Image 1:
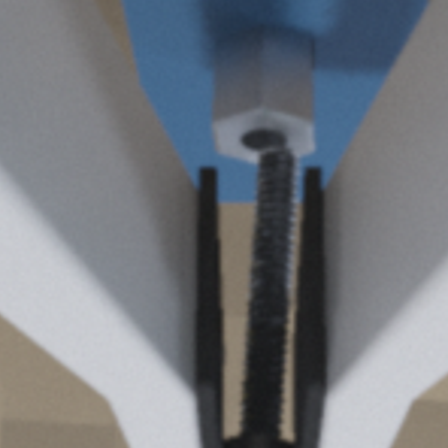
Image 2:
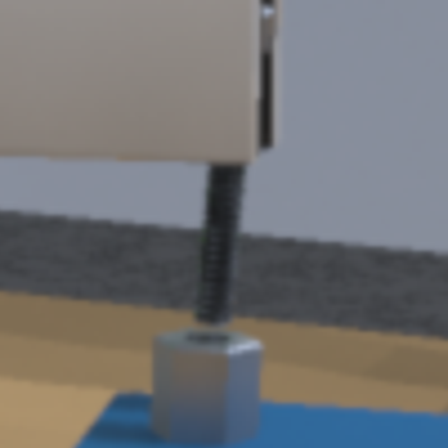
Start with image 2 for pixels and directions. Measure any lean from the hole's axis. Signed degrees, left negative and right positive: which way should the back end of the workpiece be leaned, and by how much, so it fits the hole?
-3°

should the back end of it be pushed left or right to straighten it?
left

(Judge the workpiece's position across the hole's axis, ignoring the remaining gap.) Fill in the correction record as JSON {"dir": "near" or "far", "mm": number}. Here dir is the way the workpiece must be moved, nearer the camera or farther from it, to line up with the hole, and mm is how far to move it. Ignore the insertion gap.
{"dir": "near", "mm": 1.4}

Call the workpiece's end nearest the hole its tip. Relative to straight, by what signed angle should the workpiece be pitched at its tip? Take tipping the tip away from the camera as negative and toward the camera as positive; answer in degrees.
+3°
